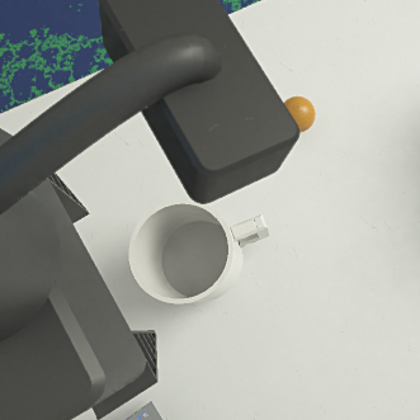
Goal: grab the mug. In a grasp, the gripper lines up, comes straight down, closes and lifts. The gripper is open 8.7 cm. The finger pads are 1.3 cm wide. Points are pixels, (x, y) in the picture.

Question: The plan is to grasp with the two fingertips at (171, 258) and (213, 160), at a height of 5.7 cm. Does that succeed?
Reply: Yes
